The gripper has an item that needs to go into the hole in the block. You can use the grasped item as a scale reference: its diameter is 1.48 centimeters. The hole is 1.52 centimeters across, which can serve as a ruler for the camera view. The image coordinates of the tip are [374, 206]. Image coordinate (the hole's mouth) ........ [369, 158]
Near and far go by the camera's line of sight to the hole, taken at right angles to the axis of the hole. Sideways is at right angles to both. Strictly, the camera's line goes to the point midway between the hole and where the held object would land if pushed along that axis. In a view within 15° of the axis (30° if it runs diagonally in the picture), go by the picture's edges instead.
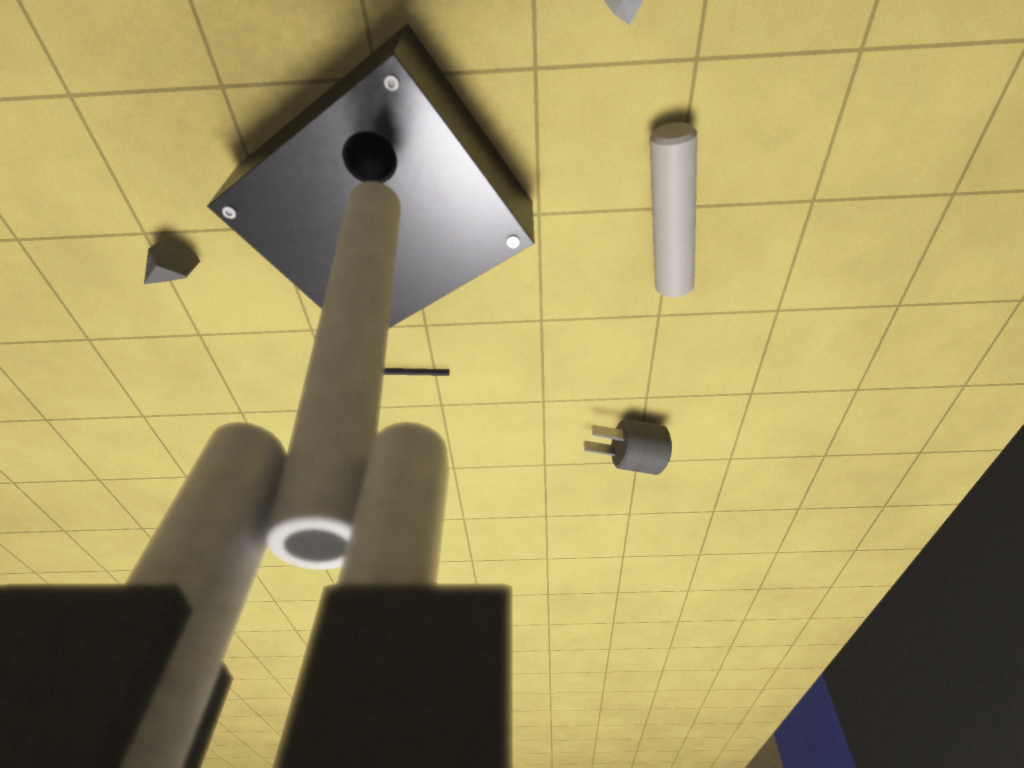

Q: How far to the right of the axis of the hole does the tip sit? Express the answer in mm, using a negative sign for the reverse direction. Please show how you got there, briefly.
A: Tip at [374, 206], hole at [369, 158]
Gap along the axis ≈ 26.6 mm
Pushed straight in, it lands at [388, 165]
Its miss has a component of 19.7 px to the right
Scale that way ≈ 3.36 px/mm
Offset = 19.7 / 3.36 = 5.9 mm
So: +5.9

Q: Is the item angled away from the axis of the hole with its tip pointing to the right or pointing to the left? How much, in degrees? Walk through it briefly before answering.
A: Tip at [374, 206]
50 mm back along its center line: [356, 313]
If it were straight, that would be at [337, 314]
The difference has a component of 16.9 px to the right
At about 4.65 px/mm, that's 16.9 / 4.65 = 3.6 mm
Its rear end leans asin(3.6 / 50) = 4° that way, so its tip points to the left
So: left, 4°

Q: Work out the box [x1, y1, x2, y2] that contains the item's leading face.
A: [348, 181, 400, 229]

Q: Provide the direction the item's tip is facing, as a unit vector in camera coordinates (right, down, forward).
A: [-0.08, -0.70, 0.71]

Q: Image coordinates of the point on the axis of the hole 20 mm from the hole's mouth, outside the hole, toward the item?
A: [358, 188]

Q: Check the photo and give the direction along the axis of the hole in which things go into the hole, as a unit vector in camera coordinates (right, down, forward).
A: [0.00, -0.70, 0.72]

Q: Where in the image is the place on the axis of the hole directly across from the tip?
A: [353, 199]
